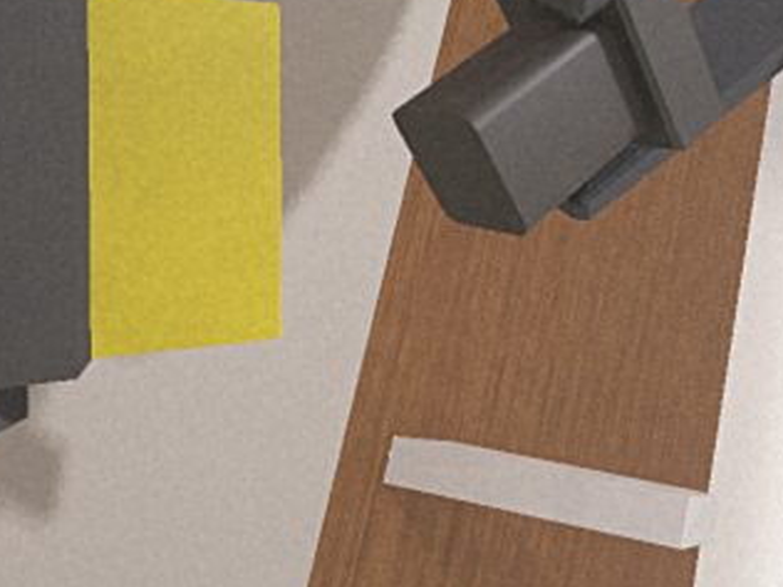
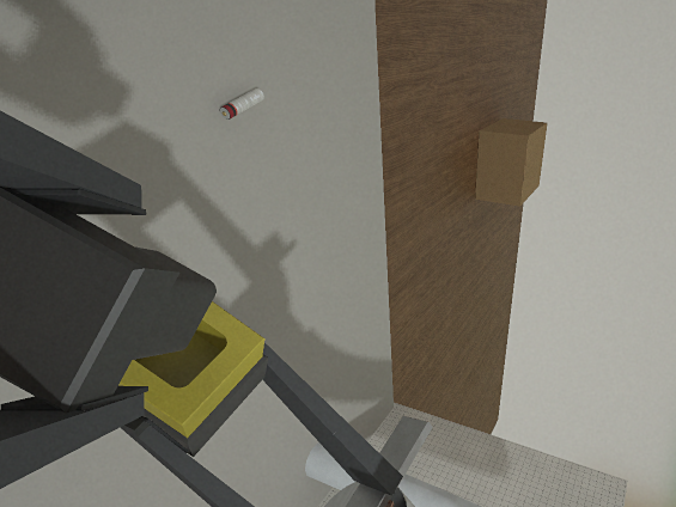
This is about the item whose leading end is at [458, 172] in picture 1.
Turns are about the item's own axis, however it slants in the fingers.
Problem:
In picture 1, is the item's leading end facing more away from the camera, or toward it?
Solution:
Toward
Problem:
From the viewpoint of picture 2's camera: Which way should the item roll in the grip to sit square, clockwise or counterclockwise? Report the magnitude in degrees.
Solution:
Counterclockwise, 29°
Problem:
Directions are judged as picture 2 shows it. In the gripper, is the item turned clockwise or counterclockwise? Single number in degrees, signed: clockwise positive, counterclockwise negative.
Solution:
29
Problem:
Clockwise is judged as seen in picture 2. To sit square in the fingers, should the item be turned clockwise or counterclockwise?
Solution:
Counterclockwise
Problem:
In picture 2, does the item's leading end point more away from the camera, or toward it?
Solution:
Away
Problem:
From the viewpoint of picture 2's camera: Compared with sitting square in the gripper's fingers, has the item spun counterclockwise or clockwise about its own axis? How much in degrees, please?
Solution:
Clockwise, 29°
